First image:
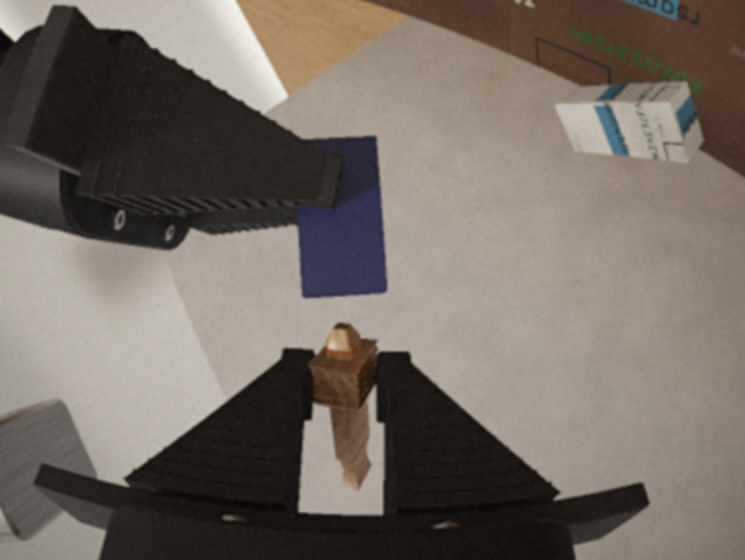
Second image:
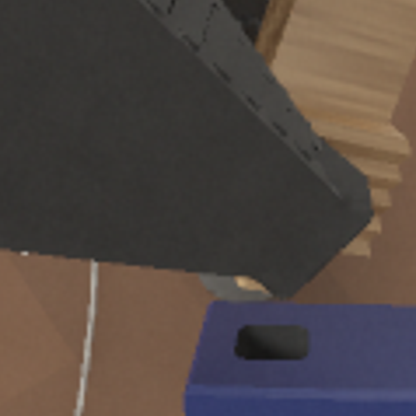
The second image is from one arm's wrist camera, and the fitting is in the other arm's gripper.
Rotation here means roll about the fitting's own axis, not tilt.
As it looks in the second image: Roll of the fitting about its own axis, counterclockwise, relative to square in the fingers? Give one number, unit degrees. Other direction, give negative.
20
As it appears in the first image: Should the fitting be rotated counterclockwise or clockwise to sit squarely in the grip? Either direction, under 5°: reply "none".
counterclockwise
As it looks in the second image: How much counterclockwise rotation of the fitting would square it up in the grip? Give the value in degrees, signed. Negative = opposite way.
-20
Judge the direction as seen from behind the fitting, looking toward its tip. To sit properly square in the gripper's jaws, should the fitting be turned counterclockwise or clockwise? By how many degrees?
clockwise, 20°
